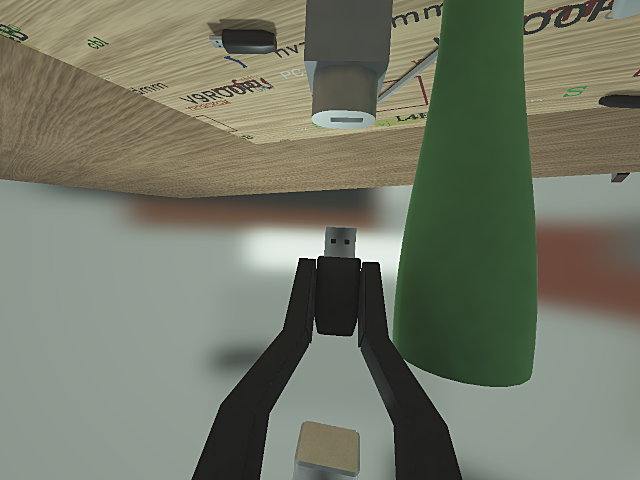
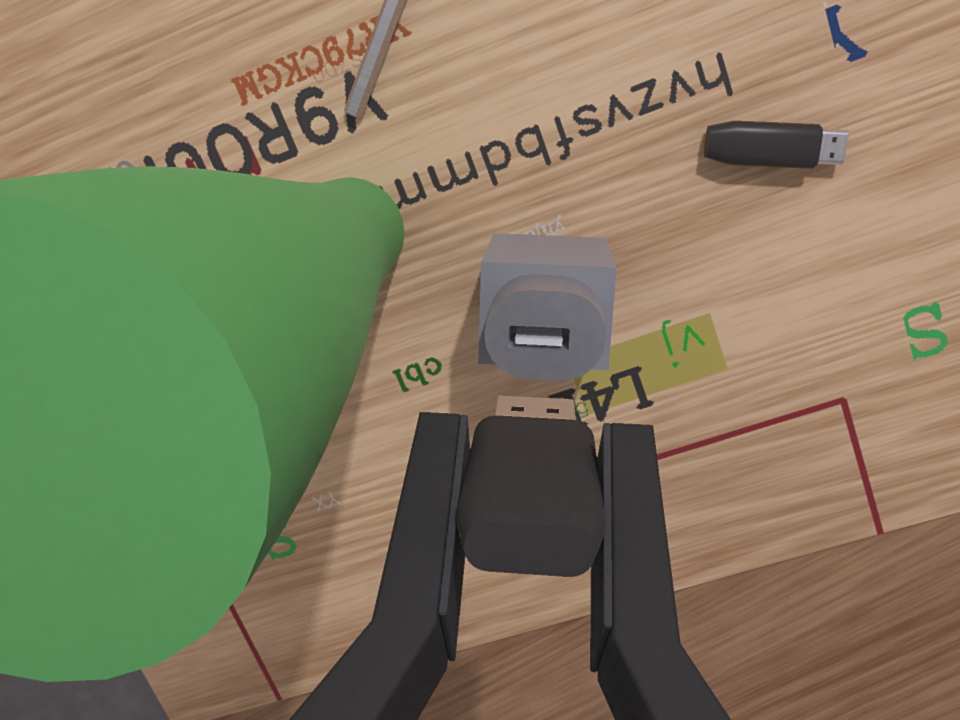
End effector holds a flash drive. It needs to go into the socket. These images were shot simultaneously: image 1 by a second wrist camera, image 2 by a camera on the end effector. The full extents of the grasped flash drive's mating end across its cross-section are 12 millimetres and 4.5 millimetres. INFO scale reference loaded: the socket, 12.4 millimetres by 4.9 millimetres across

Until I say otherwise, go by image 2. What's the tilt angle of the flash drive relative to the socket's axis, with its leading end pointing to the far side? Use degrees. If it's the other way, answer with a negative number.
-0.3
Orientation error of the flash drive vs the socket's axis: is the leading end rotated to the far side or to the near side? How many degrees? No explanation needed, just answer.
0.3° to the near side
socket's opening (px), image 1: (346, 120)
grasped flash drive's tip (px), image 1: (341, 226)
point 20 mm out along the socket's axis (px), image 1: (343, 172)
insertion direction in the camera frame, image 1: [0.05, -1.00, -0.05]
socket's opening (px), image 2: (538, 338)
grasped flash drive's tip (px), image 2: (535, 410)
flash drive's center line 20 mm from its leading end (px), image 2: (532, 463)
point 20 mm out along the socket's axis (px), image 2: (537, 368)
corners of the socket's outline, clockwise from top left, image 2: (509, 325), (570, 328), (568, 351), (508, 348)
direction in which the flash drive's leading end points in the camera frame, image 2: [0.08, -0.30, 0.95]
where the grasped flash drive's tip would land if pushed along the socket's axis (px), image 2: (538, 338)
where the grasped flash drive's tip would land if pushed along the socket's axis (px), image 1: (346, 120)
